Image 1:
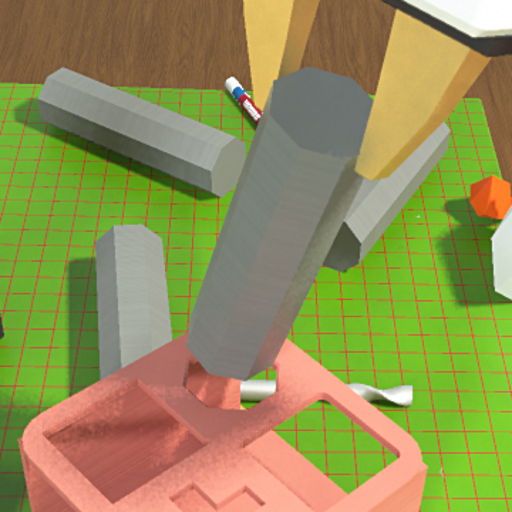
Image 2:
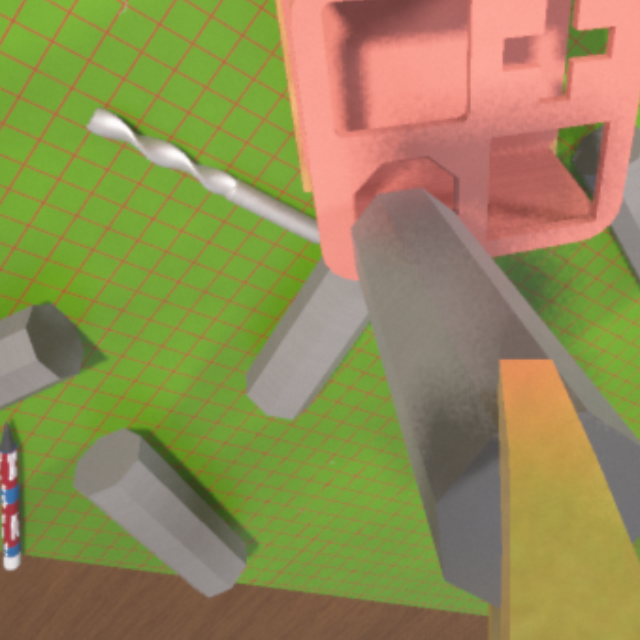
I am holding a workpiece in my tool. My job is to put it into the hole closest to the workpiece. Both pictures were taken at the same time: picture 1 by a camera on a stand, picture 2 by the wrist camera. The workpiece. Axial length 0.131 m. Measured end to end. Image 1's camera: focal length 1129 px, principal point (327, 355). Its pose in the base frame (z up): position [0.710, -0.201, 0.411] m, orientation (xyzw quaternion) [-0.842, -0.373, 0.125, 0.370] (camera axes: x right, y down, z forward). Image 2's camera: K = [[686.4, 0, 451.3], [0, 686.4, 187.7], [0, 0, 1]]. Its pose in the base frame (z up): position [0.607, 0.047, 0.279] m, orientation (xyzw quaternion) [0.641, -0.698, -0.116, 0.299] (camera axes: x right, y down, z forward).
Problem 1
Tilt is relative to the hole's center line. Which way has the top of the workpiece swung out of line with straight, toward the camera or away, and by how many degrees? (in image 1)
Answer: Toward the camera, 13°
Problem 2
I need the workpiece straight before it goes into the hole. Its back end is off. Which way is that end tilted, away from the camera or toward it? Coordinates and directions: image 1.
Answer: Toward the camera.
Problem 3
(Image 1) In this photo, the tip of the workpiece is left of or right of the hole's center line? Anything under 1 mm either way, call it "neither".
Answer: neither
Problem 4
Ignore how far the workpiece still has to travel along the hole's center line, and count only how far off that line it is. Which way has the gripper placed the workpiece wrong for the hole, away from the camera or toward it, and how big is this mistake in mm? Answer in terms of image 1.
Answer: Away from the camera, 6.1 mm.
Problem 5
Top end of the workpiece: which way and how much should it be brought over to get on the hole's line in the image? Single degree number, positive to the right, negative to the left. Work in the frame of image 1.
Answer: -12°
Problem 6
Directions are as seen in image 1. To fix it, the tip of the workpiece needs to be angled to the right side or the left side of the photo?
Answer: It needs to be angled to the right side.
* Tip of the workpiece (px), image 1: (231, 340)
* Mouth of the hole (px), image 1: (231, 374)
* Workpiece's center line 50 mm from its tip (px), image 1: (262, 267)
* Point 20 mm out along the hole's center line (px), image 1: (232, 338)
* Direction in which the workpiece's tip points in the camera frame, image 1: [-0.29, 0.52, 0.80]
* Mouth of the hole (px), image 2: (407, 205)
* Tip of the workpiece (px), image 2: (405, 240)
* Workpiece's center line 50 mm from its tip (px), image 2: (437, 302)
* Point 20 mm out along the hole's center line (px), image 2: (420, 239)
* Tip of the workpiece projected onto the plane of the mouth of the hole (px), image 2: (397, 217)
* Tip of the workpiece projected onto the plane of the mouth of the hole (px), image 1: (231, 364)
